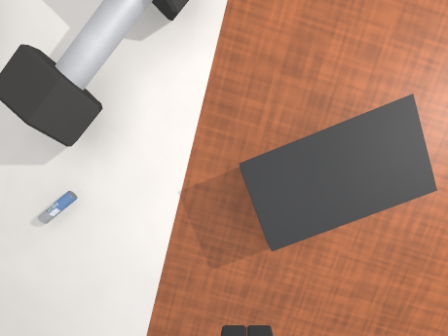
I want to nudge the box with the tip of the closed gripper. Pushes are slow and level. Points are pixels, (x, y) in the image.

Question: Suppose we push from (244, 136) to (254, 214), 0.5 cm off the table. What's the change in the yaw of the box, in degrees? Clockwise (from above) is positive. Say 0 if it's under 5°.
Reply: -31
